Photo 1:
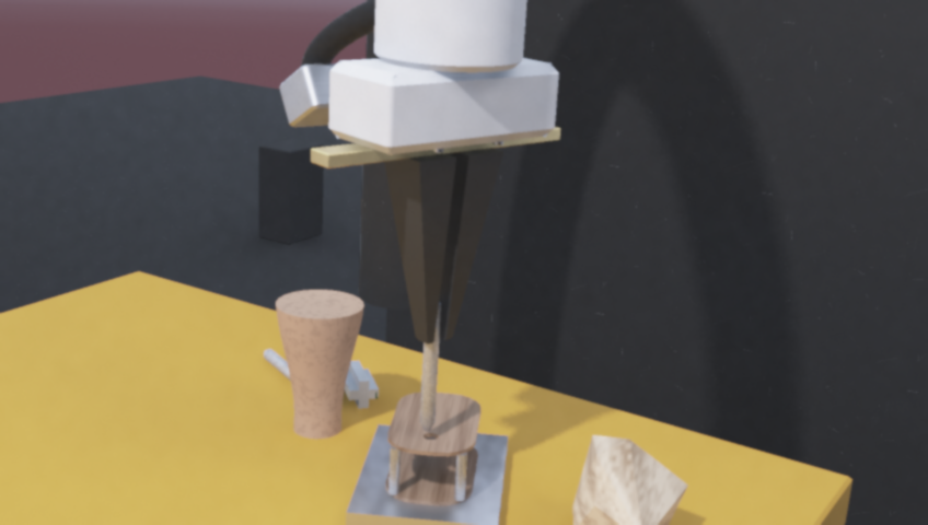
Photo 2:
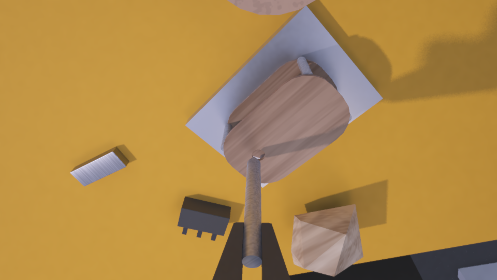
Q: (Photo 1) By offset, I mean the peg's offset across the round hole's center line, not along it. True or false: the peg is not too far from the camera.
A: True
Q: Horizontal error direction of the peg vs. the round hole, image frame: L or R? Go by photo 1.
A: L
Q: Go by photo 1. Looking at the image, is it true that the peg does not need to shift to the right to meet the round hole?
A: No
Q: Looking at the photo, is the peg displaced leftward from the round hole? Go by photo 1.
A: Yes
